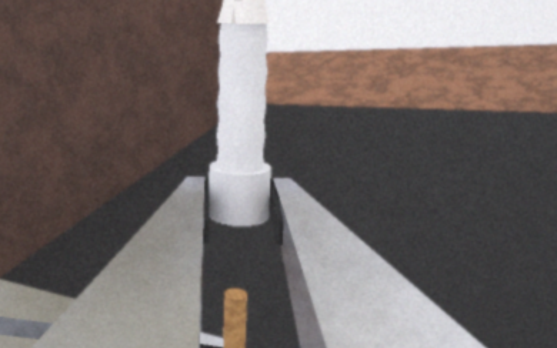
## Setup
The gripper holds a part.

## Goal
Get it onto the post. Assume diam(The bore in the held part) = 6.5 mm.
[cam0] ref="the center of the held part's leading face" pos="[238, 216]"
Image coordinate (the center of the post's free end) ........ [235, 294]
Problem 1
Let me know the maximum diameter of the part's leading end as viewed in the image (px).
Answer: 60

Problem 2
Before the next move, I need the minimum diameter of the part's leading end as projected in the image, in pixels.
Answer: 20

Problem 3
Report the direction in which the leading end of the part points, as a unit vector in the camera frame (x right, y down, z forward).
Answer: [-0.01, 0.98, 0.17]

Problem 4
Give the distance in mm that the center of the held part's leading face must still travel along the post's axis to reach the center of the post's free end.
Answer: 25.7 mm

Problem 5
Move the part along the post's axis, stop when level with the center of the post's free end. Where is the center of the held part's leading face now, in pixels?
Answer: [235, 307]

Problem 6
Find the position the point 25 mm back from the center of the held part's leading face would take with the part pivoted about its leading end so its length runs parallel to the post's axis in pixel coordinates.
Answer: [241, 119]

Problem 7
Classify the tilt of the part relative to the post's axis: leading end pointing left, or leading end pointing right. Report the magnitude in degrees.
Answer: 0°

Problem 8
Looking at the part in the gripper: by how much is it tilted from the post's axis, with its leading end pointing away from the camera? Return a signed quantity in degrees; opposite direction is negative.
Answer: -3

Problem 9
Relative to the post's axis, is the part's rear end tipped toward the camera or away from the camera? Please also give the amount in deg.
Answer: 3° away

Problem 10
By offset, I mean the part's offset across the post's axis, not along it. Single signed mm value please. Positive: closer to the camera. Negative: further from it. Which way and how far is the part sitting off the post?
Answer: 7.0

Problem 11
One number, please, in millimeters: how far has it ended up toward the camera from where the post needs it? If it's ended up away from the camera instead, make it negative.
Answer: +7.0 mm

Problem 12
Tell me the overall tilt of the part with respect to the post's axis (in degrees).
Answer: 3
